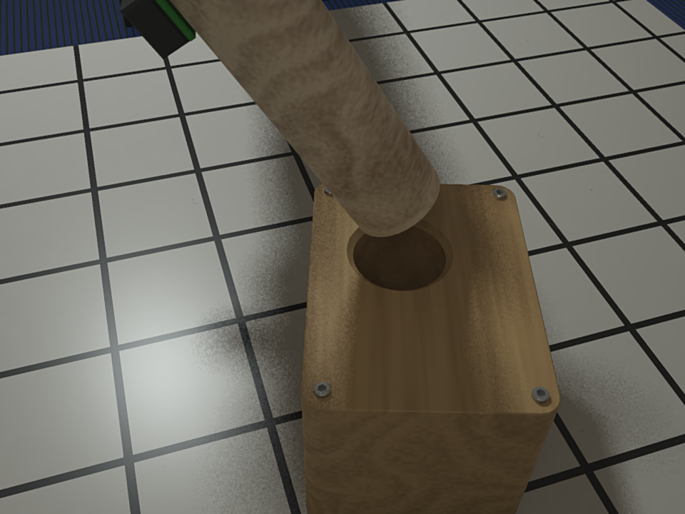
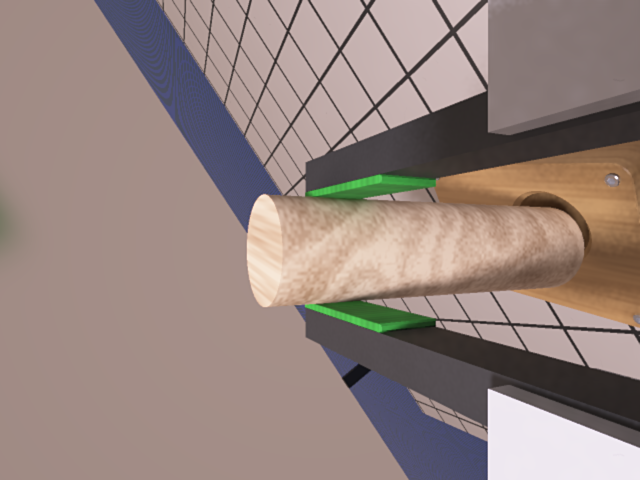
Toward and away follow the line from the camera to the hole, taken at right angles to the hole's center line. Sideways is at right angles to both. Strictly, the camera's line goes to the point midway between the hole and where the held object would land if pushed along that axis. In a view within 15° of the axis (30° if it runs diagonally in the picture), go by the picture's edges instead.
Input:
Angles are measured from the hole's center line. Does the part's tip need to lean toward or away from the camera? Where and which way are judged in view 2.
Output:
It needs to lean toward the camera.
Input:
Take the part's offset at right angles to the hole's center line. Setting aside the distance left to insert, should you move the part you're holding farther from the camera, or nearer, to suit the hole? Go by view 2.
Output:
Farther
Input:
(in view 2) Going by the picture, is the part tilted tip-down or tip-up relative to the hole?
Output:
tip-down
